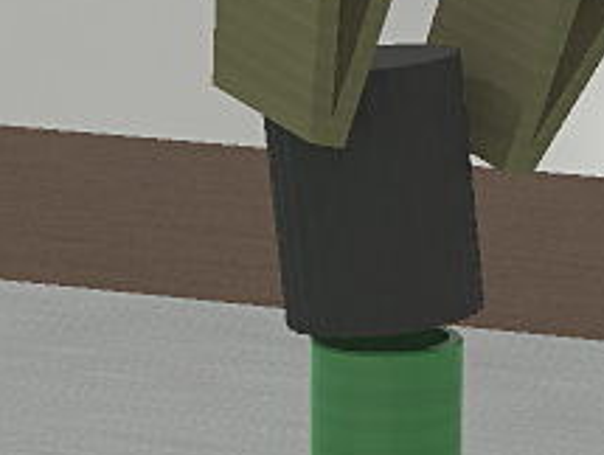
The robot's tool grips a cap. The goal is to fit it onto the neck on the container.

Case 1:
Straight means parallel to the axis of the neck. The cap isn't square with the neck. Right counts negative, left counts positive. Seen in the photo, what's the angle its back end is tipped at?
6.1°
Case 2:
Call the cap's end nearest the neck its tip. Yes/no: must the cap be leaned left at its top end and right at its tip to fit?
no
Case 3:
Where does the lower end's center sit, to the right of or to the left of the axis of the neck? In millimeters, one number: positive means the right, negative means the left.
0
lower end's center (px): (386, 314)
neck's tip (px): (386, 335)
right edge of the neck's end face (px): (463, 336)
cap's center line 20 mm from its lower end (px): (363, 97)
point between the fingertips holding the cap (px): (374, 131)
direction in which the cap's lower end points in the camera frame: [0.08, 0.98, 0.20]
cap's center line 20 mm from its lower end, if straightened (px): (387, 97)
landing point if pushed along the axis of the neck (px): (385, 335)
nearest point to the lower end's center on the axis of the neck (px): (387, 314)
